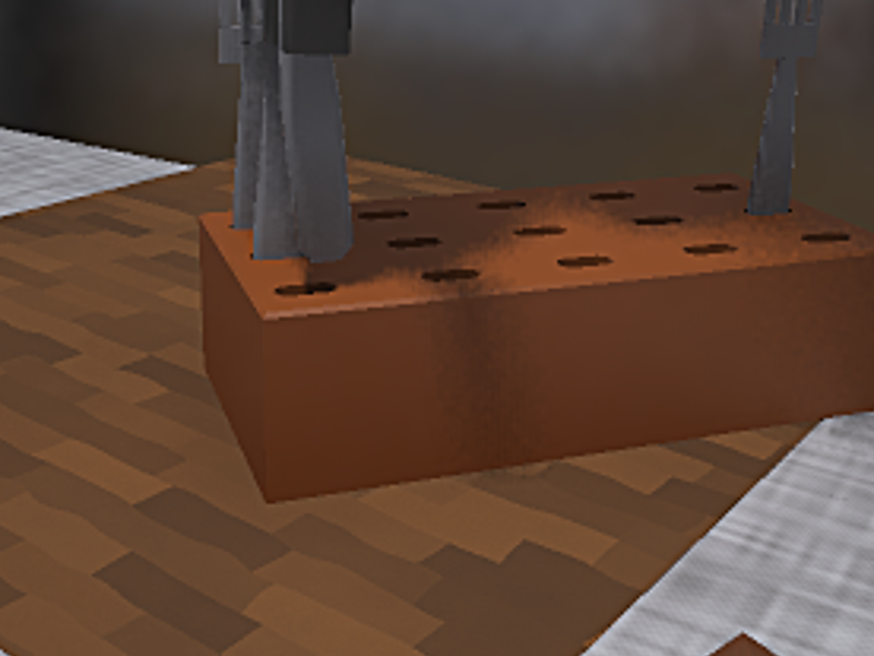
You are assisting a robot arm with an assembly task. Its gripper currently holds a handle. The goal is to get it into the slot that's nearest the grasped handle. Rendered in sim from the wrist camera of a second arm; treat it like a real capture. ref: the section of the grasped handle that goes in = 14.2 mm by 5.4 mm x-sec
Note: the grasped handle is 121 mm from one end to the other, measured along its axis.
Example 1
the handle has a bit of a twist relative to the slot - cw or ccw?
cw
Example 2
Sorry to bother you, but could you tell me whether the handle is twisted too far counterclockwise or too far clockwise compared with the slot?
Clockwise
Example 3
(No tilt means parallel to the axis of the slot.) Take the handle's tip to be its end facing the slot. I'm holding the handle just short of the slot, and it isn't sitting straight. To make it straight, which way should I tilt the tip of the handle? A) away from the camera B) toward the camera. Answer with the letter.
B
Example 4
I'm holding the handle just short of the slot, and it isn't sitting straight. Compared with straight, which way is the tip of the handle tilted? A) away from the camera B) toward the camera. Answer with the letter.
A
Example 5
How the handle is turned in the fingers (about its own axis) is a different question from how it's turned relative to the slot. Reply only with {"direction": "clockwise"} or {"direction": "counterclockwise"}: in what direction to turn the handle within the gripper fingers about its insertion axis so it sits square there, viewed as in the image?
{"direction": "counterclockwise"}
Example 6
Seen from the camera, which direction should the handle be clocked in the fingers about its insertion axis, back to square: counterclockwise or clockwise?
counterclockwise
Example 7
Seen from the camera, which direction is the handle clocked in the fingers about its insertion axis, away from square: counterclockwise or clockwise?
clockwise
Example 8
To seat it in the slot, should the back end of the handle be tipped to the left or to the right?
right
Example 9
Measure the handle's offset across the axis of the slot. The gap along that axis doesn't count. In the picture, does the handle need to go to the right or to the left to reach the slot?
It needs to go to the left.
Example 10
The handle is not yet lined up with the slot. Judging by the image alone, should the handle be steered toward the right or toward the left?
Toward the left
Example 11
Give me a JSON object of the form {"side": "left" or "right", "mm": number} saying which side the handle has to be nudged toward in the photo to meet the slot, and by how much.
{"side": "left", "mm": 5.4}
